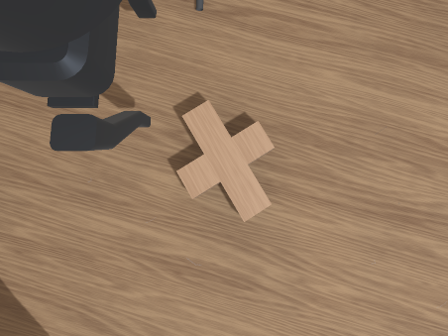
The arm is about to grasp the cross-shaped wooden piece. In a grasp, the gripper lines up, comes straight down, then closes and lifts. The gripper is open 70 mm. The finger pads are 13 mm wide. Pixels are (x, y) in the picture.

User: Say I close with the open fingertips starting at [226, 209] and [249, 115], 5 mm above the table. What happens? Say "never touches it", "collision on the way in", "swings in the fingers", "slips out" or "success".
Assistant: success
